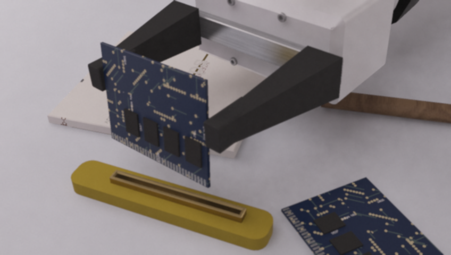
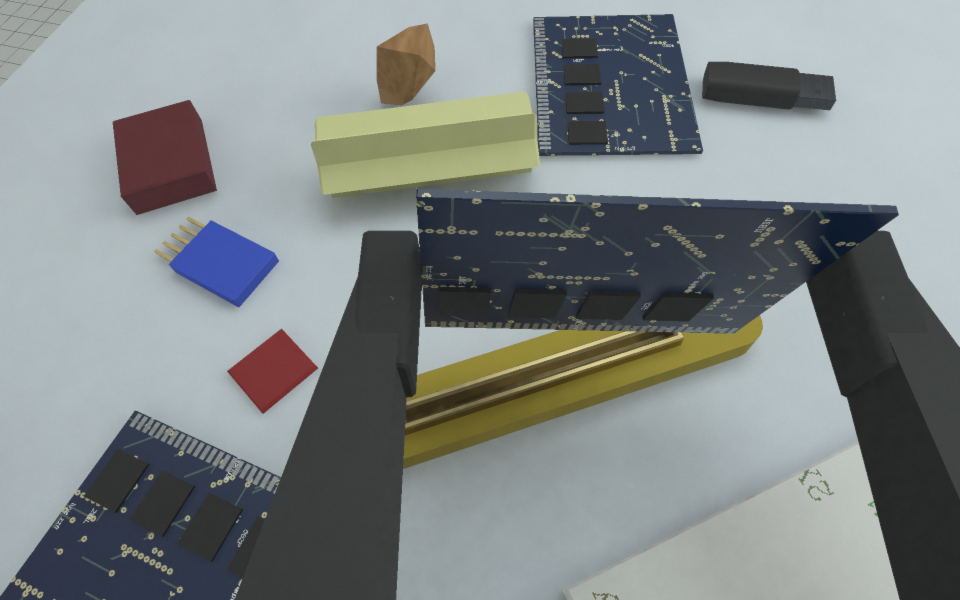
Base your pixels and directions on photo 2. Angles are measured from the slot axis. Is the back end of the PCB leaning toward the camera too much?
Yes
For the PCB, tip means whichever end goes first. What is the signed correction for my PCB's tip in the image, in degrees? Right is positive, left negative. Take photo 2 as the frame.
7.1°
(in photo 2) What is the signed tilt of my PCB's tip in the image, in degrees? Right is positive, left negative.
-7.1°
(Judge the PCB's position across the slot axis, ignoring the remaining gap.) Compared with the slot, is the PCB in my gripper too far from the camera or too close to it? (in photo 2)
It's too far from the camera.
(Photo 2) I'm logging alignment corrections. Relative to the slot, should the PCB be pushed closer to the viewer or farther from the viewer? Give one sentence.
It should be pushed closer to the viewer.
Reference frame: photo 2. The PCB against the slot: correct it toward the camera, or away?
toward the camera
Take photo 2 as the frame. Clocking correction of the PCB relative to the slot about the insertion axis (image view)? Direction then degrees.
CCW 18.2 deg
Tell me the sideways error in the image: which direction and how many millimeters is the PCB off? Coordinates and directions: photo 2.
Right, 7 mm
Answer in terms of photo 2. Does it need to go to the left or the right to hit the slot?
left
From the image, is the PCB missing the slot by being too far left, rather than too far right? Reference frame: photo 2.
No
